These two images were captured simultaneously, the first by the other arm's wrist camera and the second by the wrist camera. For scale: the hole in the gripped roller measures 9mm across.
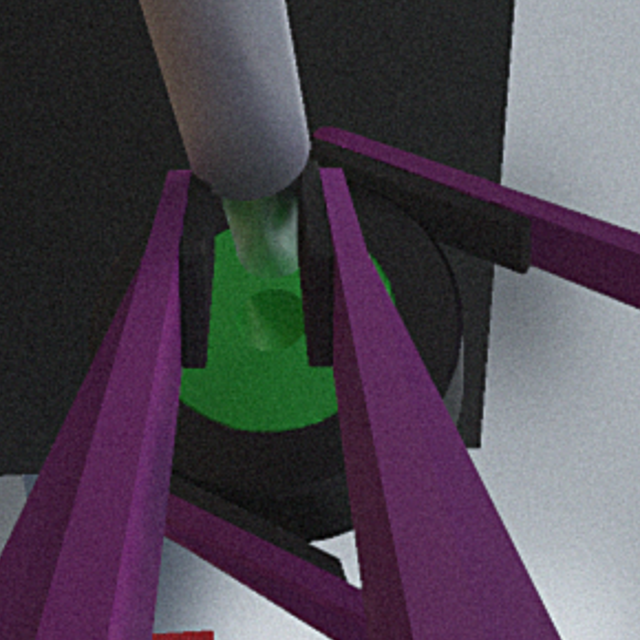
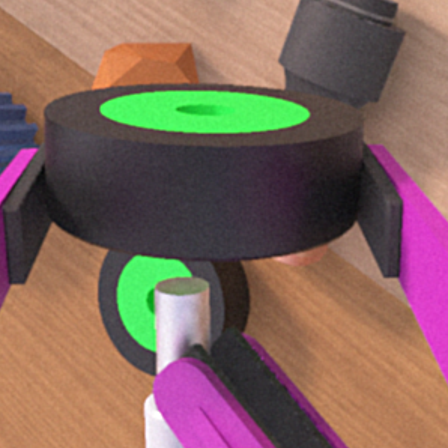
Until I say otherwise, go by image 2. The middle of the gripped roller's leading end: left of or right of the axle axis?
right
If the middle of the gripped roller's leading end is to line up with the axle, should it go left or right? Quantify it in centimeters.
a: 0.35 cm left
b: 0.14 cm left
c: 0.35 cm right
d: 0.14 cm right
a
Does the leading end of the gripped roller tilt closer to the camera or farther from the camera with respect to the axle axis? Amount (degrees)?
0.8° farther
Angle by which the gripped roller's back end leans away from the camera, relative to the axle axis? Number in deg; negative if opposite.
-0.8
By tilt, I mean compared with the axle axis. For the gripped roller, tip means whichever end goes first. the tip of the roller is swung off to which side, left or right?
left
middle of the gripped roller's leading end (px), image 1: [272, 319]
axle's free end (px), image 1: [273, 247]
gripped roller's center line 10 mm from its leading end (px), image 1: [281, 357]
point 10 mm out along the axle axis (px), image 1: [283, 288]
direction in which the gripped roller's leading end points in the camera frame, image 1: [-0.11, -0.53, -0.84]
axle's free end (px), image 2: [181, 285]
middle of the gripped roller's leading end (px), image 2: [202, 210]
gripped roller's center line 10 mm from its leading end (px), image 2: [204, 147]
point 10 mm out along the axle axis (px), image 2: [180, 225]
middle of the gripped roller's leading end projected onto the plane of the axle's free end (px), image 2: [203, 285]
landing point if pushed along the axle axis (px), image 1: [259, 270]
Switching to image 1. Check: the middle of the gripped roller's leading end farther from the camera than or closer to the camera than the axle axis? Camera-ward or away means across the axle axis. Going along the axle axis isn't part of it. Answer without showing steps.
closer
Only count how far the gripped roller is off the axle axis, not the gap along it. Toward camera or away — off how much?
2.7 mm toward the camera.
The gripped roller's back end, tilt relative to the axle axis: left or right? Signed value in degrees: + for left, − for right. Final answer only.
1.0
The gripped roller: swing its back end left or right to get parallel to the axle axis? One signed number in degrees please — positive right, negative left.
1.0
